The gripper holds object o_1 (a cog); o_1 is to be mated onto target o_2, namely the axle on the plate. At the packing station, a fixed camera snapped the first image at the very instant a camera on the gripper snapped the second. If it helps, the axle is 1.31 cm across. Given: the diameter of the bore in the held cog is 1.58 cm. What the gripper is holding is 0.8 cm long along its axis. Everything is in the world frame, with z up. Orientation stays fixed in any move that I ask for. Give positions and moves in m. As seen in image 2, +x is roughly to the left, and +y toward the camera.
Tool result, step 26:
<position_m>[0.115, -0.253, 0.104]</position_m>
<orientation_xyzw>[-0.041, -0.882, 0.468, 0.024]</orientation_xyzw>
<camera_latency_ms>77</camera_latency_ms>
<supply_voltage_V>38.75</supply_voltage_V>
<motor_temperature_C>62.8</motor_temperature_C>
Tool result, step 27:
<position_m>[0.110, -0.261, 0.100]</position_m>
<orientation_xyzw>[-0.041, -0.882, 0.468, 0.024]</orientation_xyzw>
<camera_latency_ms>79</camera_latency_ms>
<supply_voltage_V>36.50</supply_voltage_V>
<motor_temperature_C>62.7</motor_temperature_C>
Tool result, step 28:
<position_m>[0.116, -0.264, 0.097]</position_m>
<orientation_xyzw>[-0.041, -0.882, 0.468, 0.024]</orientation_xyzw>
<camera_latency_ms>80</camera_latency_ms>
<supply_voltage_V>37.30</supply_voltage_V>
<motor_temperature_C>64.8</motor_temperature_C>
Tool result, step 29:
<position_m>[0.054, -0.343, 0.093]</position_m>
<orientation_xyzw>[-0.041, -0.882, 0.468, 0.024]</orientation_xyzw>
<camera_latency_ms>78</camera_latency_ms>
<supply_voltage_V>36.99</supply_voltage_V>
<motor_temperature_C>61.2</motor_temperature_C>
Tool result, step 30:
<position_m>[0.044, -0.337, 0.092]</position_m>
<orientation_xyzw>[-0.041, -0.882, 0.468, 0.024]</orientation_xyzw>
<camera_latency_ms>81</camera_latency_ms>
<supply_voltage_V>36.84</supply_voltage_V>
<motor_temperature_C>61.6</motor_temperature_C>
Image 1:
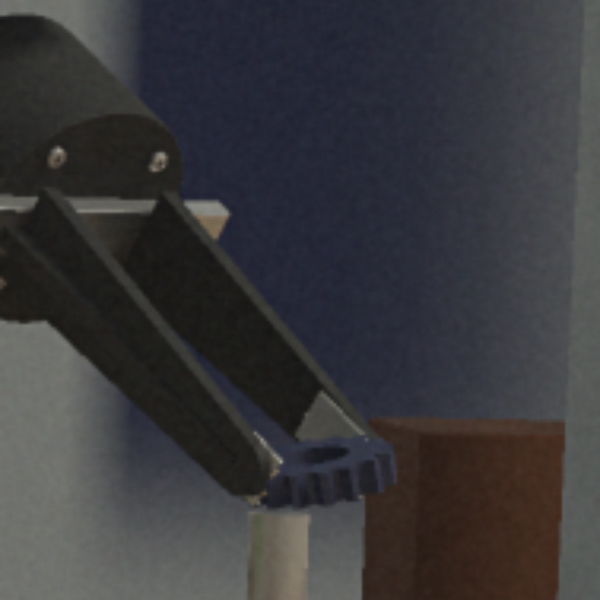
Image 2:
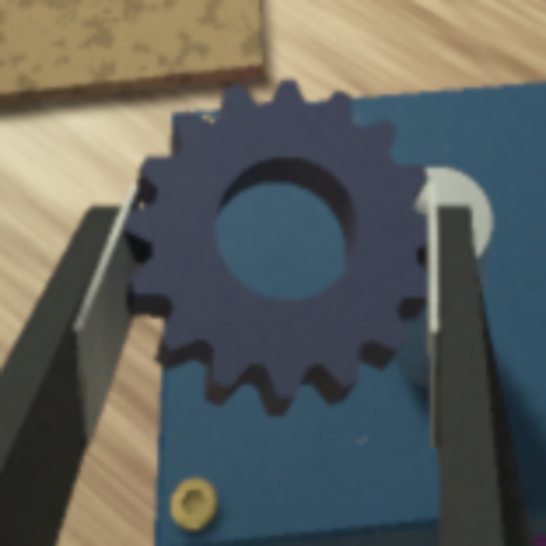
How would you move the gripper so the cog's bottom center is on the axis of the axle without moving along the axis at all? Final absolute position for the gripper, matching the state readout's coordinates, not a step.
[0.025, -0.341, 0.092]

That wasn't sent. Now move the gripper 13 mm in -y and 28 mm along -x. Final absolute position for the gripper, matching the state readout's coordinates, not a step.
[0.016, -0.350, 0.092]

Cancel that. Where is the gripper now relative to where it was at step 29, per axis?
[-0.010, 0.006, -0.001]
